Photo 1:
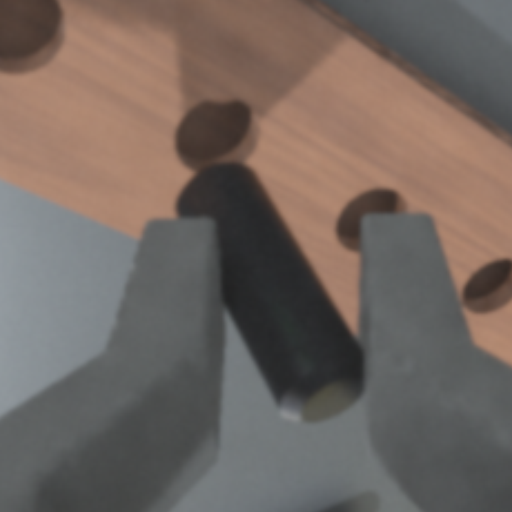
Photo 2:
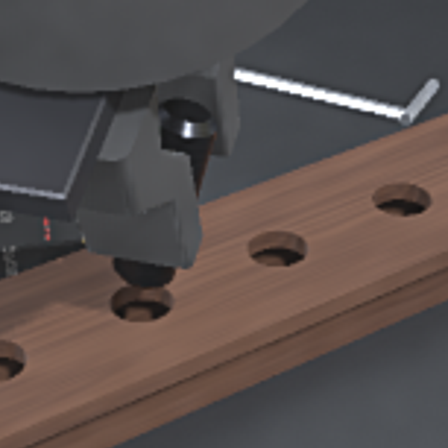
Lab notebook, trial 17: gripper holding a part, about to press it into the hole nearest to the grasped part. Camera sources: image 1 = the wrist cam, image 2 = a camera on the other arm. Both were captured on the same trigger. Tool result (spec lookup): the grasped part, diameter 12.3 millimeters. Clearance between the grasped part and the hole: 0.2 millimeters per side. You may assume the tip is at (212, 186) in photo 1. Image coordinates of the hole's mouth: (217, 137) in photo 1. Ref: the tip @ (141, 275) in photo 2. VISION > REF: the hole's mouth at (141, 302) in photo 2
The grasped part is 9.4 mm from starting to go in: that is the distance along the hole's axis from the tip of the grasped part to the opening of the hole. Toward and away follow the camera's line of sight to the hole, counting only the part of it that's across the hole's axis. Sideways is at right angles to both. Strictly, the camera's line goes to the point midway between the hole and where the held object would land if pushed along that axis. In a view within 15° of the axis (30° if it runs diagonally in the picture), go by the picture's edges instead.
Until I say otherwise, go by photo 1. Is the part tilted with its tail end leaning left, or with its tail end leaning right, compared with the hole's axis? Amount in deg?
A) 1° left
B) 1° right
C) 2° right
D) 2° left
C
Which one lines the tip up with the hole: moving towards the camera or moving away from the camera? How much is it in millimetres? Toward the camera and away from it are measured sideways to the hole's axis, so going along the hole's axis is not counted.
towards, 0.3 mm
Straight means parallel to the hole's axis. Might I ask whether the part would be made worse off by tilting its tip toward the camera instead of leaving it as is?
Yes
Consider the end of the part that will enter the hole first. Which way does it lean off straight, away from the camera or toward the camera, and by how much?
Toward the camera, 15°
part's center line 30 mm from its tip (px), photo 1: (308, 357)
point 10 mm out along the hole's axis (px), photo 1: (237, 174)
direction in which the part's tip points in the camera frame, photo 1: [-0.43, -0.75, 0.50]
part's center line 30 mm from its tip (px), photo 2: (178, 142)
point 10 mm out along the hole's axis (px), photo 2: (139, 261)
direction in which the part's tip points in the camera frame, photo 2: [-0.25, 0.80, 0.55]
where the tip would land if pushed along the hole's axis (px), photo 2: (143, 314)
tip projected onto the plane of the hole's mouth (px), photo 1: (194, 151)
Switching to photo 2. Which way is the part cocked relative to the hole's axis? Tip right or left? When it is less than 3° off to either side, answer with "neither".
left
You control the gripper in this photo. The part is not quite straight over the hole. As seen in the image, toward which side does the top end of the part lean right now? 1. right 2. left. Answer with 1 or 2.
1
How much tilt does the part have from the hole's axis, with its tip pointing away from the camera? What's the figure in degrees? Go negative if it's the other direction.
-2
